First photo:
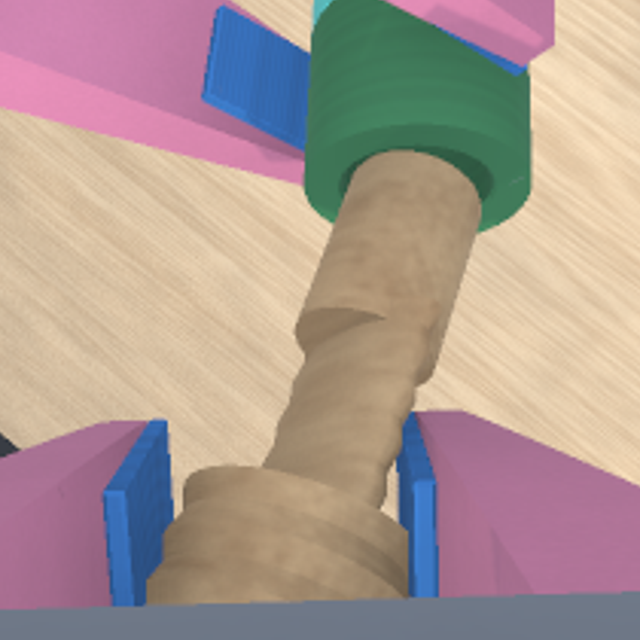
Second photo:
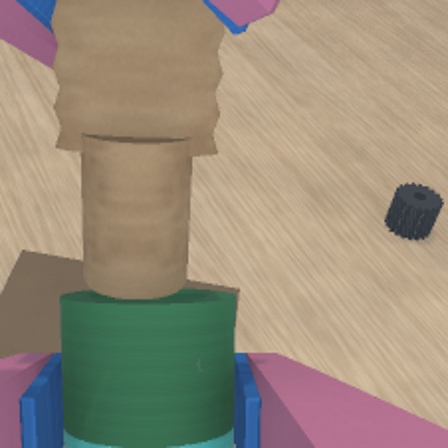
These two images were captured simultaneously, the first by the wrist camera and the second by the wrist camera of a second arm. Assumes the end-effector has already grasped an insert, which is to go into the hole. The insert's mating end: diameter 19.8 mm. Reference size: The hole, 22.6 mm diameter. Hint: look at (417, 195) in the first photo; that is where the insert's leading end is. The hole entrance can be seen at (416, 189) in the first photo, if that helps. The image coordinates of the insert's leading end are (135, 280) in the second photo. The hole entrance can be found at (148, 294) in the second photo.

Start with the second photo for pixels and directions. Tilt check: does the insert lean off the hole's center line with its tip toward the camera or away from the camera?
away

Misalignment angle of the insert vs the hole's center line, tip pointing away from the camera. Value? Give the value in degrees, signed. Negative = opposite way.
17

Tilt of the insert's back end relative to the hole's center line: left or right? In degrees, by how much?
right, 1 degree

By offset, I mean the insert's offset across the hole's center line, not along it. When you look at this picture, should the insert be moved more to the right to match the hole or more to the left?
right

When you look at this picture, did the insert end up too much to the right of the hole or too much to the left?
left

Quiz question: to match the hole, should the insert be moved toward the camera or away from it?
Away from it

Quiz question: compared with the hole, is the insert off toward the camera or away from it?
Toward it
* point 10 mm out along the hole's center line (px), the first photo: (415, 248)
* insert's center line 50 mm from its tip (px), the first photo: (314, 495)
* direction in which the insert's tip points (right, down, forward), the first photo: [0.31, -0.84, 0.45]
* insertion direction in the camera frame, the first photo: [0.05, -0.94, 0.34]
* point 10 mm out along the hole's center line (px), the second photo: (147, 243)
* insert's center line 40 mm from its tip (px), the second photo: (138, 57)
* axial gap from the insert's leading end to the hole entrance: 2.9 mm
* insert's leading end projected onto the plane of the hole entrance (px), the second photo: (135, 295)
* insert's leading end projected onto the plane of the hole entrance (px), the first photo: (417, 178)
